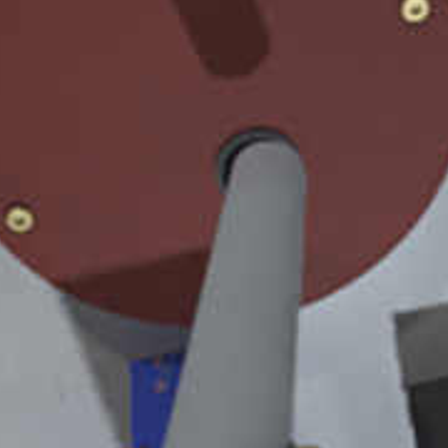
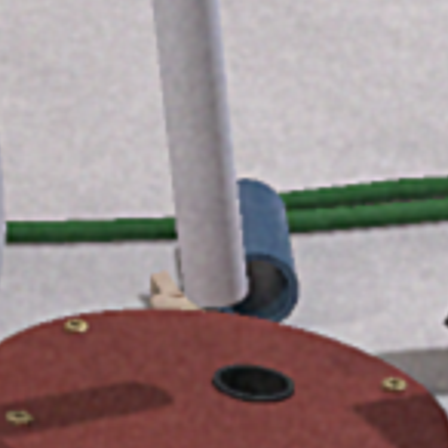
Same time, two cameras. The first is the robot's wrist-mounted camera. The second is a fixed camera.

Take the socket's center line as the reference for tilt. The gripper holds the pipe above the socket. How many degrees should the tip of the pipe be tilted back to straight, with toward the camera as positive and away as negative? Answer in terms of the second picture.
+12°
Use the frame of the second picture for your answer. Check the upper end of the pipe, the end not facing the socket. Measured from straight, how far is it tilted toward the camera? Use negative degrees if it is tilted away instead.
12°
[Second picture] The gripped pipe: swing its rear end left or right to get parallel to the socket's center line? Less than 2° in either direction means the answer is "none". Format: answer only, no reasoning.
right
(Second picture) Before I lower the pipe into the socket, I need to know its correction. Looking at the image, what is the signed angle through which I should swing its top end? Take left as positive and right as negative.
-9°
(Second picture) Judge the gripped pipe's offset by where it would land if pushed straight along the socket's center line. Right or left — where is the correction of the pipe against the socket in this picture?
Right
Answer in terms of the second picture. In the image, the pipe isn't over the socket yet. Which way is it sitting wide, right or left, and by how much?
Left, 10.8 mm
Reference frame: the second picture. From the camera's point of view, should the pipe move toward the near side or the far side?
Toward the far side.
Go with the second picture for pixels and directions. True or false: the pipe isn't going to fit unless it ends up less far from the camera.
False
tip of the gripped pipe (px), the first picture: (269, 177)
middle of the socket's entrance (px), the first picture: (259, 171)
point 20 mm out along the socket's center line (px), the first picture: (269, 220)
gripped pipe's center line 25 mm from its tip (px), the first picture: (262, 219)
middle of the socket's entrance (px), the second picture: (253, 381)
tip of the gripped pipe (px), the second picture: (215, 289)
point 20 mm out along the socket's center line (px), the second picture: (262, 301)
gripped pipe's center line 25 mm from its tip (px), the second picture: (205, 197)
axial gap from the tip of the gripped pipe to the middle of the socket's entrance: 23.2 mm
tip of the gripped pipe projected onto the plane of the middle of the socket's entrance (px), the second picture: (206, 381)
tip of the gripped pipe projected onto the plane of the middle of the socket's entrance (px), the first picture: (257, 122)
